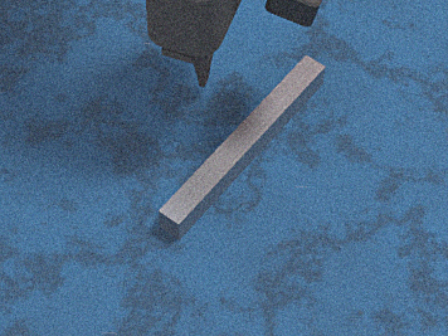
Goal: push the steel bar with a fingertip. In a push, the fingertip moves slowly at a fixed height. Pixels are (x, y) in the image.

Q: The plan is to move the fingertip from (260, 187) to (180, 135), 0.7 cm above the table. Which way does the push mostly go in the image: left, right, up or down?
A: left

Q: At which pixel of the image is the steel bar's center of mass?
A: (245, 144)

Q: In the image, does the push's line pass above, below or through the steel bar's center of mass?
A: Below it

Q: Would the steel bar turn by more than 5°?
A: Yes
